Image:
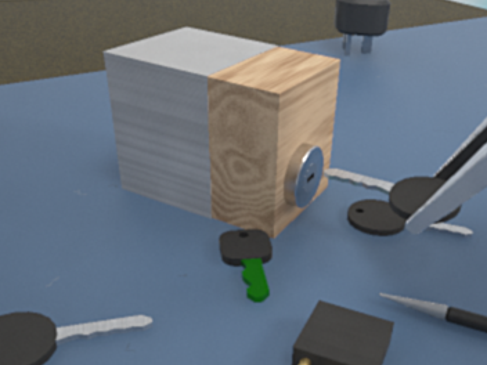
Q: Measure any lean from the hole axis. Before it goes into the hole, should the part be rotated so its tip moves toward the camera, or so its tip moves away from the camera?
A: It should be rotated so its tip moves toward the camera.

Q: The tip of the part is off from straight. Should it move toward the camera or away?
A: toward

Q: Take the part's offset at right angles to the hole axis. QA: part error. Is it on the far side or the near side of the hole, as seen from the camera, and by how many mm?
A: Near side, 6.5 mm

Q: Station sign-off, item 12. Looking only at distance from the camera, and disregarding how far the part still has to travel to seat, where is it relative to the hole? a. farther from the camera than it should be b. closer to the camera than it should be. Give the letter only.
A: b

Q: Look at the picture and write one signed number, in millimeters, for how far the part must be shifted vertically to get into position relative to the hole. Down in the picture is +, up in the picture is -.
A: +3.5 mm

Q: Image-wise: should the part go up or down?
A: Down

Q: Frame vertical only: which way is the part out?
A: Toward the top
